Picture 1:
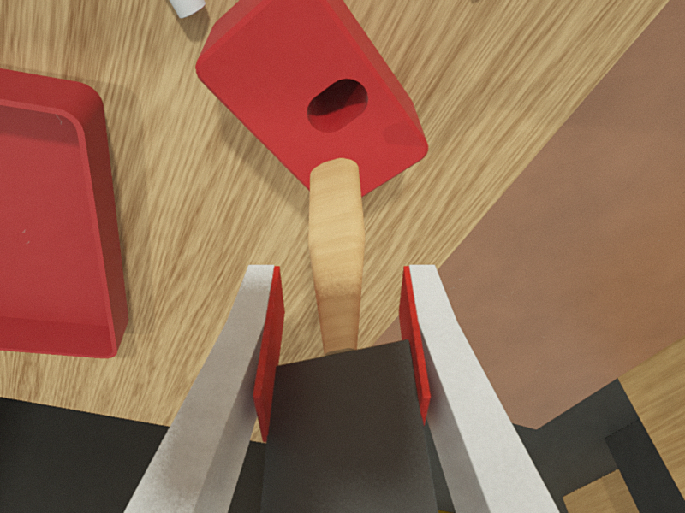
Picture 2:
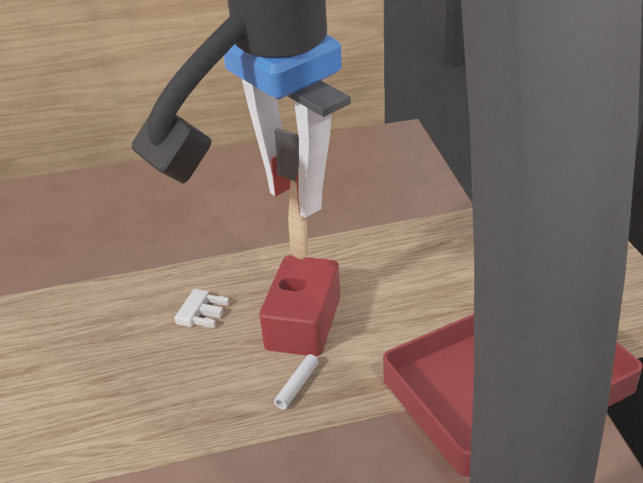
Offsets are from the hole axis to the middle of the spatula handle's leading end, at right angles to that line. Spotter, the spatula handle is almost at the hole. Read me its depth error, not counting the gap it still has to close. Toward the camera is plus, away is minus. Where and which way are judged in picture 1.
-8 mm
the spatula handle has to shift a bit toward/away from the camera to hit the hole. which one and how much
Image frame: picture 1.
toward, 8 mm
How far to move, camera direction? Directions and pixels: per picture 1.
8 mm toward the camera.
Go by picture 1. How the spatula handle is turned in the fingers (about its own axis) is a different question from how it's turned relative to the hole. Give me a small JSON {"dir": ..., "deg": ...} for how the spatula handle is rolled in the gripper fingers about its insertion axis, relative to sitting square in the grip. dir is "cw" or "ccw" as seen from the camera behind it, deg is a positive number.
{"dir": "ccw", "deg": 17}
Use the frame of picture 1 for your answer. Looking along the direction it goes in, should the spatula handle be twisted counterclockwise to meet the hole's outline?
Yes.
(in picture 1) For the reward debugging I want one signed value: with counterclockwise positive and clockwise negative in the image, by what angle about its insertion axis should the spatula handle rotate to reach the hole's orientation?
20°
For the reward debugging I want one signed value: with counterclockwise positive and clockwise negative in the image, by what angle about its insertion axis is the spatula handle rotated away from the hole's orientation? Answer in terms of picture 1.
-20°
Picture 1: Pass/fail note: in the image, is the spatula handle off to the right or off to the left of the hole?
Off to the left
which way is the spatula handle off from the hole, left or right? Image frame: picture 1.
left
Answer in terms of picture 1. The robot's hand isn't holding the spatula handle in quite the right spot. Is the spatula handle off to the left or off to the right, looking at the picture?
It's off to the left.
